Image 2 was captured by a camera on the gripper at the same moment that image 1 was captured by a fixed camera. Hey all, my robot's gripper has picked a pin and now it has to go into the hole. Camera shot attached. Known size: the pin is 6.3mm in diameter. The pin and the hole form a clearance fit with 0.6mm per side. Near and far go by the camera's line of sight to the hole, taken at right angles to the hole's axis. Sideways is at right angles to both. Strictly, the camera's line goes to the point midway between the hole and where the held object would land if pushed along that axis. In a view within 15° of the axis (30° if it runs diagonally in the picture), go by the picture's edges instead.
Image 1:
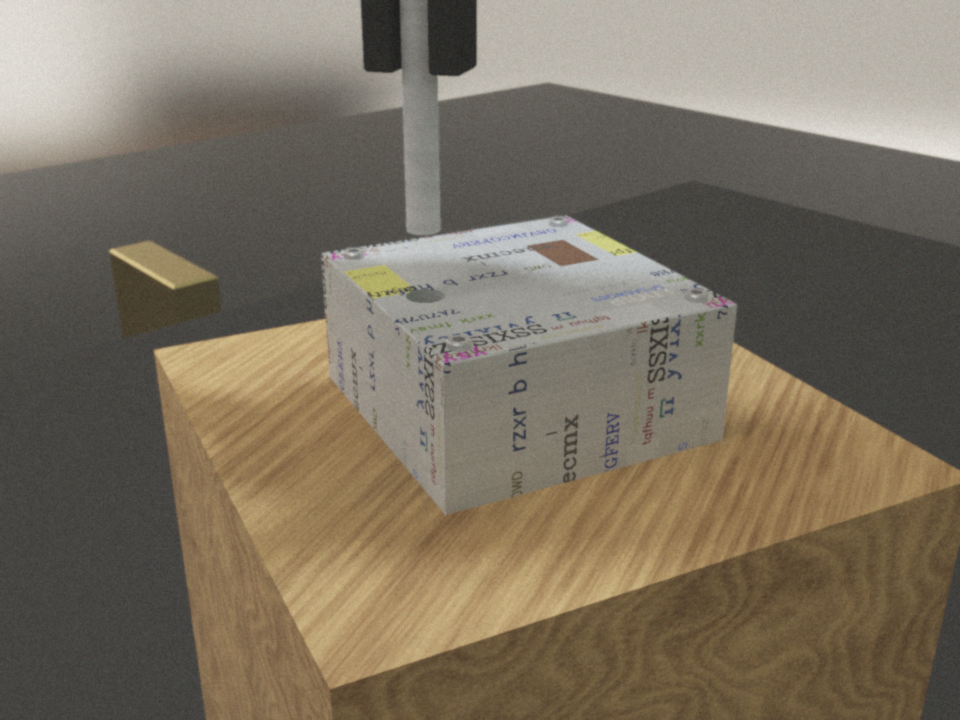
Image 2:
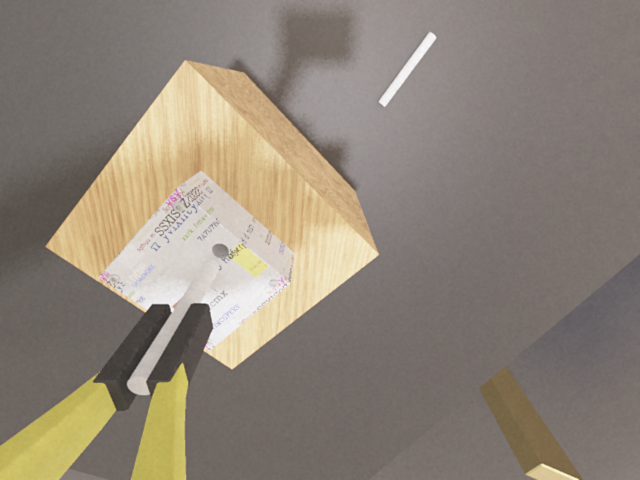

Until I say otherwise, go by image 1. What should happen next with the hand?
It's lined up and straight, so guide it straight in.
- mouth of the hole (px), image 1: (425, 295)
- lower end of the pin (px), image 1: (423, 229)
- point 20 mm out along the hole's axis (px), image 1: (422, 195)
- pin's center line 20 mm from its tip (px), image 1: (421, 123)
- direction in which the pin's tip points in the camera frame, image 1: [0.00, 0.91, 0.41]
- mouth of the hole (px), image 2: (220, 250)
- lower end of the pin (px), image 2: (211, 266)
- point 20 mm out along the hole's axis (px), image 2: (206, 275)
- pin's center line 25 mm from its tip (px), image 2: (188, 305)
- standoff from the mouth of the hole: 13 mm
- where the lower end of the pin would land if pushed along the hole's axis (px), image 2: (220, 250)
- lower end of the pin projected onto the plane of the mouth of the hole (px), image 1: (425, 295)
